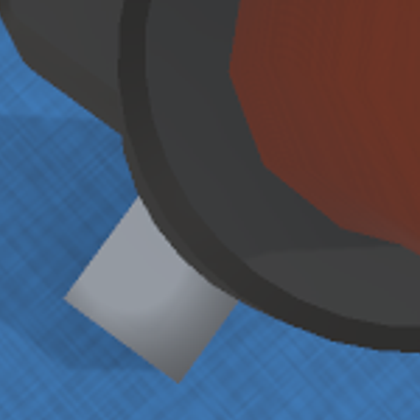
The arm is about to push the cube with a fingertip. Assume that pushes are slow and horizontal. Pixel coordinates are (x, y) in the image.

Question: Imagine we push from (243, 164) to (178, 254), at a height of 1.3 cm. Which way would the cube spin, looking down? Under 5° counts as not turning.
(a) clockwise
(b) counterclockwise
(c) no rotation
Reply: c
